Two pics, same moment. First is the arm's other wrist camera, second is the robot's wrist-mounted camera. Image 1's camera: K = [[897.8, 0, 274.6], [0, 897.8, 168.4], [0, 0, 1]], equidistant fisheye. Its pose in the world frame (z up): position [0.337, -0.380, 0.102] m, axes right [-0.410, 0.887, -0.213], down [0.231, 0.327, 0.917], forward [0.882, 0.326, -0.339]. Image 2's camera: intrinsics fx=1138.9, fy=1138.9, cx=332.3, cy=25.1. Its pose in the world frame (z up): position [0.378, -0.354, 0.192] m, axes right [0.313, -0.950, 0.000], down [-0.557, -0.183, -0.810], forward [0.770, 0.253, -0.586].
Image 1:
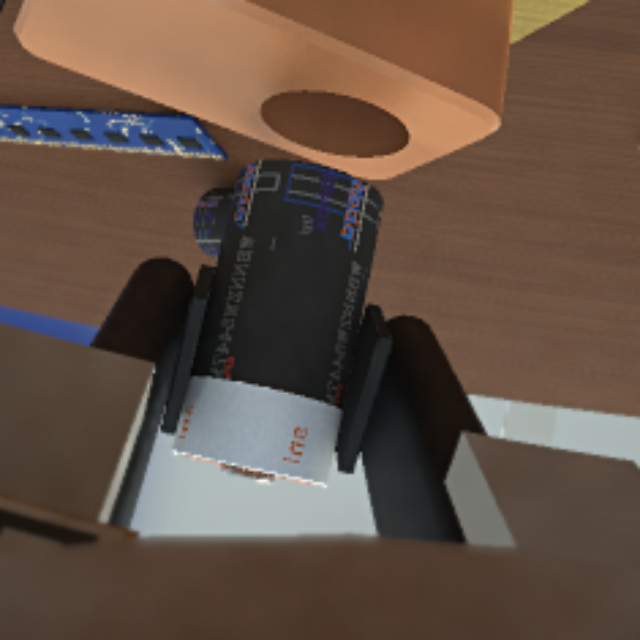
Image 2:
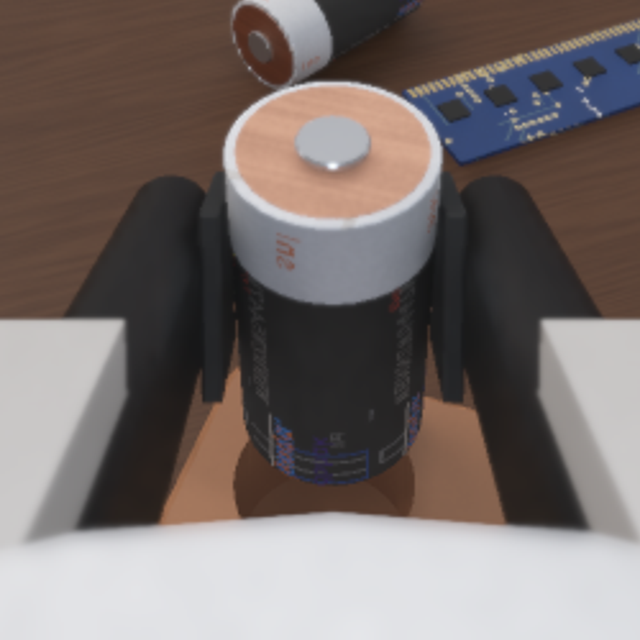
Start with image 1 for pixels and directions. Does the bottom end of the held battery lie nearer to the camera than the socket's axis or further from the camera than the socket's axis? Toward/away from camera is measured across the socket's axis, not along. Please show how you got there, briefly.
Image 1: tip at (311, 188), socket at (334, 126)
Image 2: tip at (332, 405), socket at (324, 480)
Let g be the gap along the axis, d the offset away from image 1's camera, and s the offset to the right in image 1
s ≈ -1.7 mm
In image 1 it looks 11.4 mm out along the axis: 0.92 g + 0.4 d = 11.4
In image 2 it looks 10.0 mm out along the axis: 0.54 g + 0.84 d - 0.06 s = 10.0
Solving: g = 10.1 mm, d = 5.3 mm
So: Further
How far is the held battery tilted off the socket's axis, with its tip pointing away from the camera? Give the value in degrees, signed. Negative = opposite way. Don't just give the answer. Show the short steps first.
If it were straight, the held battery would be seen about 71° from end-on
It's seen about 71° from end-on
Its tail end leans 71 - 71 = 0°
So: 0
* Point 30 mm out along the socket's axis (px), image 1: (299, 291)
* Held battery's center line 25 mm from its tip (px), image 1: (281, 325)
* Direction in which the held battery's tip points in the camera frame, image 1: [0.21, -0.92, 0.34]
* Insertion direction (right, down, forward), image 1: [0.21, -0.92, 0.34]
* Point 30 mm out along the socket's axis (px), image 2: (323, 347)
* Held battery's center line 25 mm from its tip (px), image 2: (332, 288)
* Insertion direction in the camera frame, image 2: [0.00, 0.81, 0.59]
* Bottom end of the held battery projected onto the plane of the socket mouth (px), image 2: (332, 447)
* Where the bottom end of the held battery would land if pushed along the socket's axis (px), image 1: (322, 135)
